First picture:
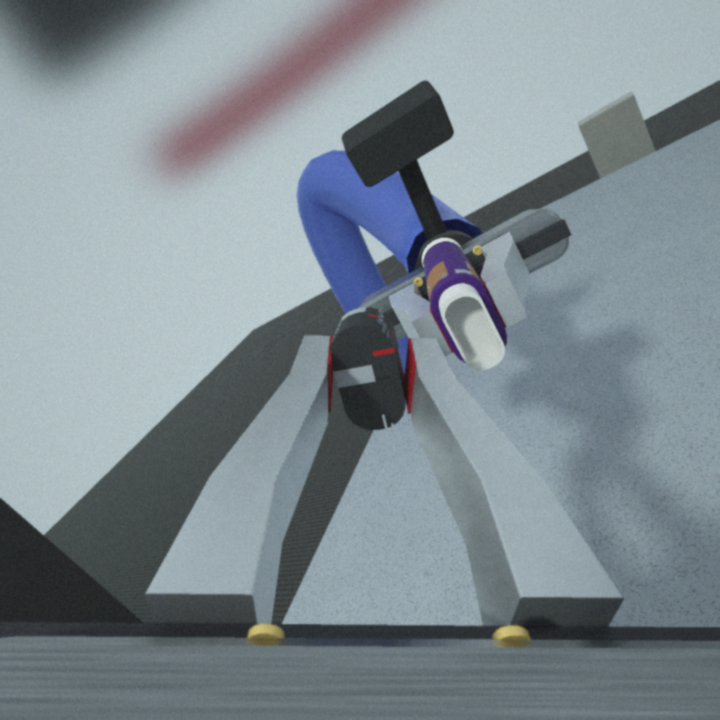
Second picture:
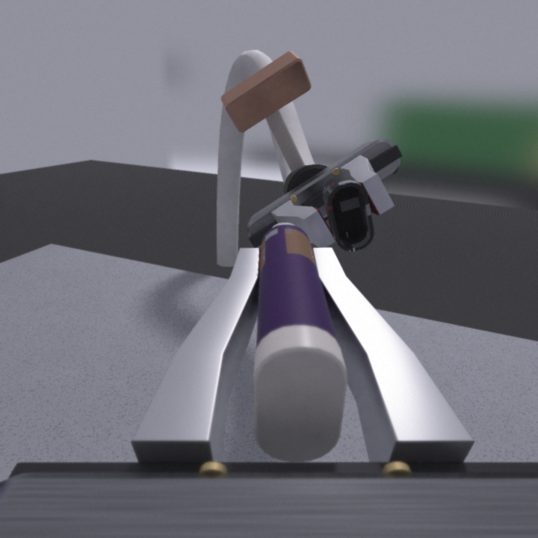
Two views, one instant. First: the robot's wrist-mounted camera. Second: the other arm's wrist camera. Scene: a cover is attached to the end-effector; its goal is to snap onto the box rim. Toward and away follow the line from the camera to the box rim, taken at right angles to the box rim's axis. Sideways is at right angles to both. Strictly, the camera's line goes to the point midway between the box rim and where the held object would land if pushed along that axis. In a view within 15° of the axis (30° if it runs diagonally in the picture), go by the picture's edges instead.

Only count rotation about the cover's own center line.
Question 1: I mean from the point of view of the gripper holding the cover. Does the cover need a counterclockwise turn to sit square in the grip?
no
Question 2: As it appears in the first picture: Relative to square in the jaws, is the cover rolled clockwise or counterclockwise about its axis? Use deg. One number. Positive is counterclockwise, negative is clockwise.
15.1
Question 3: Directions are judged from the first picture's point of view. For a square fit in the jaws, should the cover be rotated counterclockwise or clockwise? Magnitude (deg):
clockwise, 15.1°
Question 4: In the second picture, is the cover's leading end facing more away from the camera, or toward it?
toward
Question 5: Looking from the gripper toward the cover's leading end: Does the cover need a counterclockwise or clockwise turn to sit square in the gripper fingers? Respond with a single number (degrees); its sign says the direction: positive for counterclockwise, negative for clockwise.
-15.1
